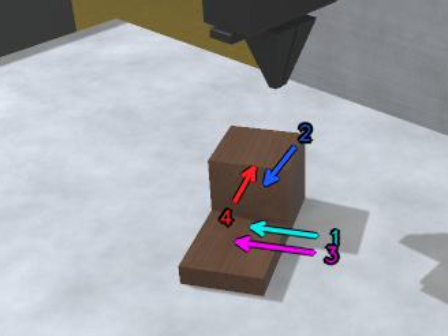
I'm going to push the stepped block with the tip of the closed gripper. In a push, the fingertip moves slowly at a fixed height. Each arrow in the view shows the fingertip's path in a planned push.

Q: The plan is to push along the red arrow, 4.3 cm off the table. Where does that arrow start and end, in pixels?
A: From (235, 200) to (253, 168)

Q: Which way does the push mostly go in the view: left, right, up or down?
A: up

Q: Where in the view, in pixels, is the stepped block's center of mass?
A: (253, 196)

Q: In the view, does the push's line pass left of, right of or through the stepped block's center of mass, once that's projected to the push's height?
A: Through it

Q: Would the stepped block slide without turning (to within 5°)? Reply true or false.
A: true
